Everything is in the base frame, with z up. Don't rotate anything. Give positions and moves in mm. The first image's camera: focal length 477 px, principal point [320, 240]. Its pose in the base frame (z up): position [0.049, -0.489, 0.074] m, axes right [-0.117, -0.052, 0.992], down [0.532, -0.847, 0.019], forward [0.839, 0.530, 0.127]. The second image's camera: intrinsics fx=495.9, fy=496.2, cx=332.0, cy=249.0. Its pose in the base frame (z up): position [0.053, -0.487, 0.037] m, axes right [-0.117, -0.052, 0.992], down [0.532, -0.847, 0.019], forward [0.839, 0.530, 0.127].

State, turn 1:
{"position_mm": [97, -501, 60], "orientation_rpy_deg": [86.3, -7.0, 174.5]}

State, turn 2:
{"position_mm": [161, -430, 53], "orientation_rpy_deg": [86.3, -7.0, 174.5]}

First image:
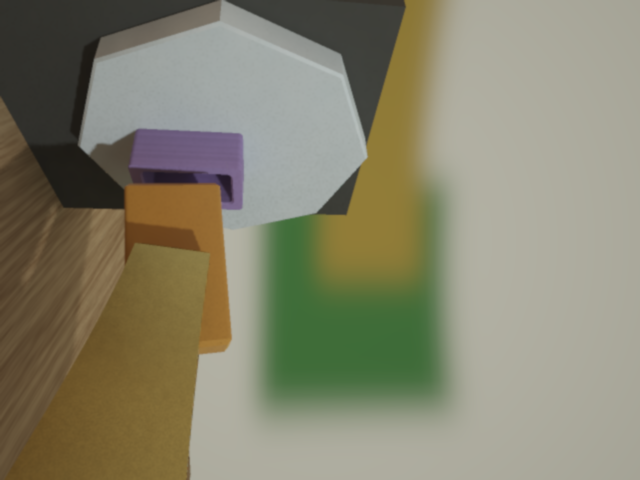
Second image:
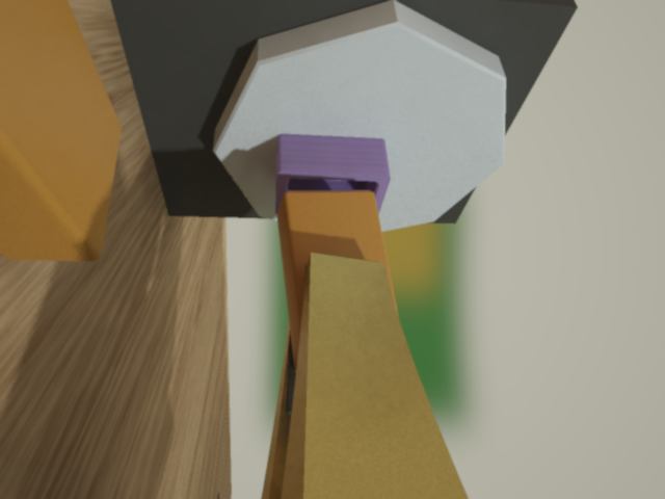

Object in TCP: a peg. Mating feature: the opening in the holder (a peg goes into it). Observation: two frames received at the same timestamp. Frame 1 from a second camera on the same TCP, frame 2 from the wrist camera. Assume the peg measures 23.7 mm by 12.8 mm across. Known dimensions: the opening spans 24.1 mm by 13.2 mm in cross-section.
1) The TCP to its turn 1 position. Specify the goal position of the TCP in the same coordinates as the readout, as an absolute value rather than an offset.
[97, -501, 60]
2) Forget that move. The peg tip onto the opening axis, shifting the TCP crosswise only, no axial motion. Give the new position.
[167, -430, 56]
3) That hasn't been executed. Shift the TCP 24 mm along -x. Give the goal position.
[137, -430, 53]
